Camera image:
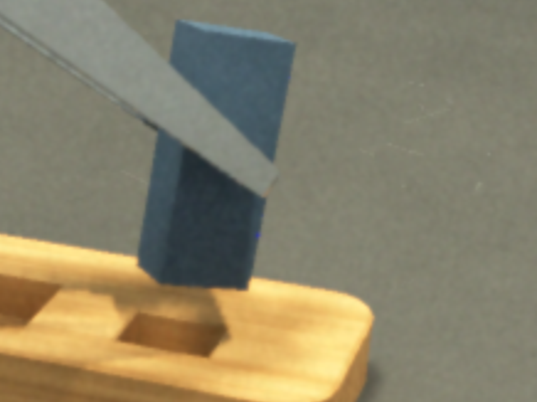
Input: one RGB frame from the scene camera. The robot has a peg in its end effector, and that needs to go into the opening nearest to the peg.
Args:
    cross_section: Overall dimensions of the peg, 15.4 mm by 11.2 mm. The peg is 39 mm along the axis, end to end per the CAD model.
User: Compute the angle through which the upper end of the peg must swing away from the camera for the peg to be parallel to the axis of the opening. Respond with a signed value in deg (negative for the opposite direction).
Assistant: -12
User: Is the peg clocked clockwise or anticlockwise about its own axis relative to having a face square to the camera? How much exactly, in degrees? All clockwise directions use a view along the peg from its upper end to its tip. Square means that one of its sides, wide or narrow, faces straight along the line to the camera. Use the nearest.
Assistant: anticlockwise, 24°
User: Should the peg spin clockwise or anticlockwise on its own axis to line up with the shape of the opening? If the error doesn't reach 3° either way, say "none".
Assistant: clockwise
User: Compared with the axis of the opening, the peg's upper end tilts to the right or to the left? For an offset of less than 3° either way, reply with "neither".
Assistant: right
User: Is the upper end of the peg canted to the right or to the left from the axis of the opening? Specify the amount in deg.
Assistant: right, 8°
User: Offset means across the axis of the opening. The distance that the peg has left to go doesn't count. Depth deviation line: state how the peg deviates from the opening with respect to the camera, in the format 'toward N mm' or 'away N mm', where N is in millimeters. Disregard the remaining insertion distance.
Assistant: toward 2 mm
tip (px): [191, 278]
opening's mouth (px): [172, 332]
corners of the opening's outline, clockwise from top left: [137, 309], [229, 325], [207, 356], [113, 339]
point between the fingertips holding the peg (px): [237, 167]
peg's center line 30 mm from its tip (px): [225, 88]
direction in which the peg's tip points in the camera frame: [-0.17, 0.91, 0.39]
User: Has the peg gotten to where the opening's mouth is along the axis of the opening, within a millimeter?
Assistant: no
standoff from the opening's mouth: 11 mm
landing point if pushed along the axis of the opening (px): [189, 337]
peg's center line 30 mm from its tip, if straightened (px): [200, 94]
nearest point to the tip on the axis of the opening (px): [174, 273]
